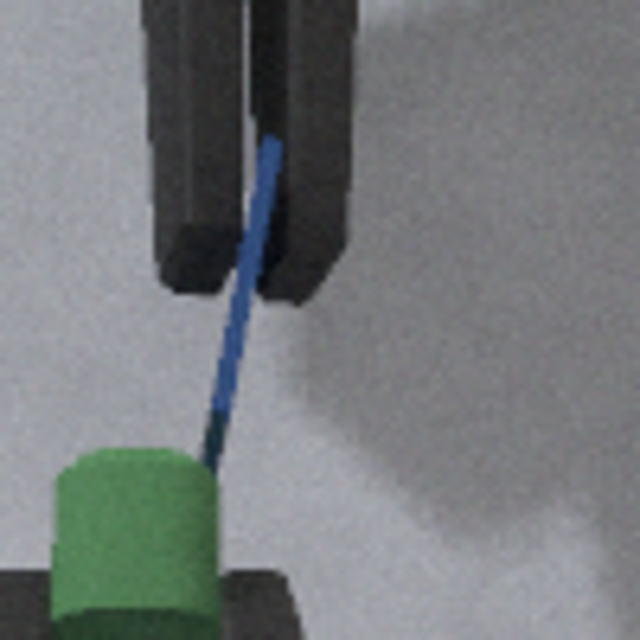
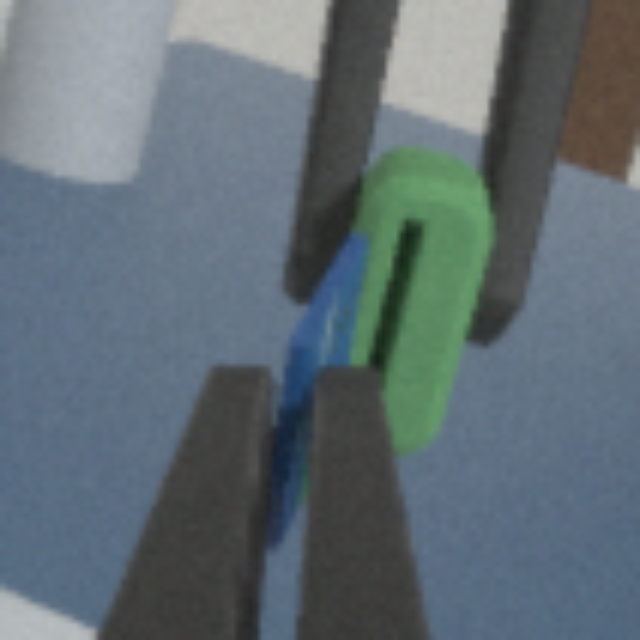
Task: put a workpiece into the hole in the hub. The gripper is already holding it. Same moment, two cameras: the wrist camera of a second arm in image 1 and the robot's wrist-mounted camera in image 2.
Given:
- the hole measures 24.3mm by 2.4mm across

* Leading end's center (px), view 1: (208, 467)
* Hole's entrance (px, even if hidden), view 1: (159, 503)
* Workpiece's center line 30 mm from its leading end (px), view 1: (256, 220)
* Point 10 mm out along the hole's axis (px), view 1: (159, 409)
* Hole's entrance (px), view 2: (388, 320)
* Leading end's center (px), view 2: (345, 330)
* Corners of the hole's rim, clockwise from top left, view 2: (403, 220), (423, 225), (373, 416), (354, 412)
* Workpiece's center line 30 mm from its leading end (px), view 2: (286, 442)
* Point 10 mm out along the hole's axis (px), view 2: (389, 348)
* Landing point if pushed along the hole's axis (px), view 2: (345, 319)
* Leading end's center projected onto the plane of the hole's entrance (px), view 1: (208, 506)
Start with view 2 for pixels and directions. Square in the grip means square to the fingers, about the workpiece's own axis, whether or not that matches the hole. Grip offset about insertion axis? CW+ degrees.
+8°
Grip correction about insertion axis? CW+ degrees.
-8°
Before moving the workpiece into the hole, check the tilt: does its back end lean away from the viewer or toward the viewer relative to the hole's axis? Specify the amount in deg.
Away, 4°
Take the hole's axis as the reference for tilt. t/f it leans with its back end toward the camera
false
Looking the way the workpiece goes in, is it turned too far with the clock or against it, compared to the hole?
Against it
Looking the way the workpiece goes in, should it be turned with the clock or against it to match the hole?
With it
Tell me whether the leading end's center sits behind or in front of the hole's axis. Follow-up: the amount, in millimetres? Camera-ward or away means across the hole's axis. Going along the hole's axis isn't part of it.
In front, 0.3 mm
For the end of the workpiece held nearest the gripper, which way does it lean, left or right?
left
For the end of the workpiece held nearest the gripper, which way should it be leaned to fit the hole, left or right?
right
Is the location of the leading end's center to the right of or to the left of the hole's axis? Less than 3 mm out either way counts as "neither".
Left
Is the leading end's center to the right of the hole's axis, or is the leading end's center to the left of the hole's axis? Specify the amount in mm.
Left, 5.0 mm
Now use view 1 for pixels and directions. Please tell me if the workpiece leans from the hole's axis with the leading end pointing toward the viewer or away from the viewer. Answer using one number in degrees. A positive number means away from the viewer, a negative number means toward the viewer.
-7
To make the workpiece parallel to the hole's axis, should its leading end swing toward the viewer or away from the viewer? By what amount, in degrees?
Away, 7°
